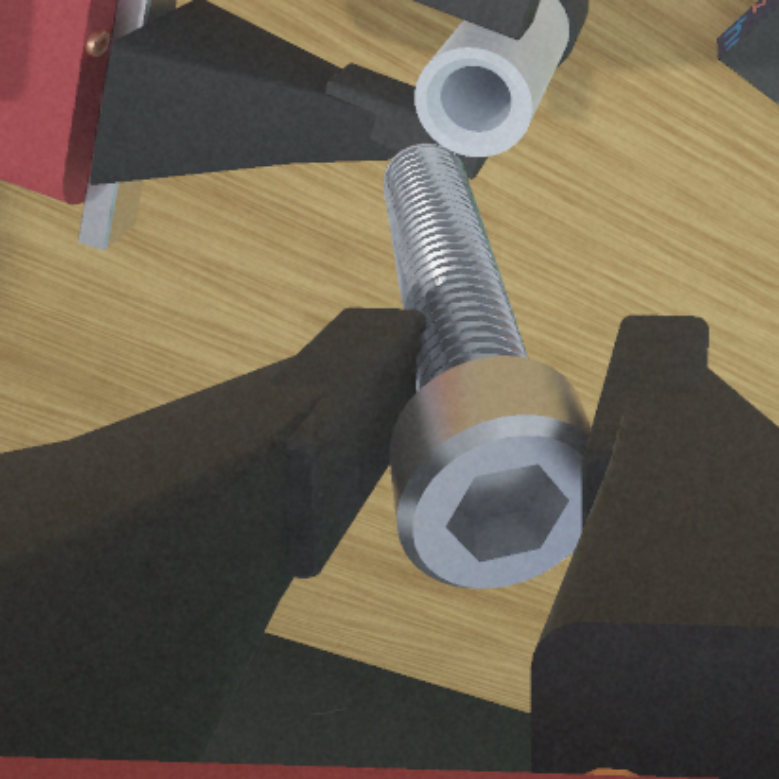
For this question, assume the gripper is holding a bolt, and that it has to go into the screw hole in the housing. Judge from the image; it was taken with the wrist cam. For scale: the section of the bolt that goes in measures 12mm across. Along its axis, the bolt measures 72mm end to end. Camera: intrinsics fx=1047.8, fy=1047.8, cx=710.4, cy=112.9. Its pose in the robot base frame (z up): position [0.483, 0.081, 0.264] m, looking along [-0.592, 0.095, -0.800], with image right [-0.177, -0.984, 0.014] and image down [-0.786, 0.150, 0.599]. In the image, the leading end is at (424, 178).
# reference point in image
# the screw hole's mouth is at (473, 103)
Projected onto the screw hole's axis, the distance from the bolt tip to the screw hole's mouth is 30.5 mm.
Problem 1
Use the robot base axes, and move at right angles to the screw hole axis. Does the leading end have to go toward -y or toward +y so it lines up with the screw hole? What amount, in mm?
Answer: -y, 0.2 mm

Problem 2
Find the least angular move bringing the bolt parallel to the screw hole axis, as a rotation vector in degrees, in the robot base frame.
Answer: [-20, 4, 5]

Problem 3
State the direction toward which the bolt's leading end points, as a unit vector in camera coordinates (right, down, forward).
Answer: [-0.34, -0.35, 0.87]

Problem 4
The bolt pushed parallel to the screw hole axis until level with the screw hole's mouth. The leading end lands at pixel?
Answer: (472, 102)

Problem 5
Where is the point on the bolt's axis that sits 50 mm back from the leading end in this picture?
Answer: (472, 368)

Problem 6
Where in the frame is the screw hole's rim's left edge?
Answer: (437, 103)

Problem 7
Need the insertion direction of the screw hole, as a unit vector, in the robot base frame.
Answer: [-0.26, 0.01, -0.97]

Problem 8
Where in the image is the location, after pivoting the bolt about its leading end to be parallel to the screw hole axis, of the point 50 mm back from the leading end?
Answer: (291, 386)
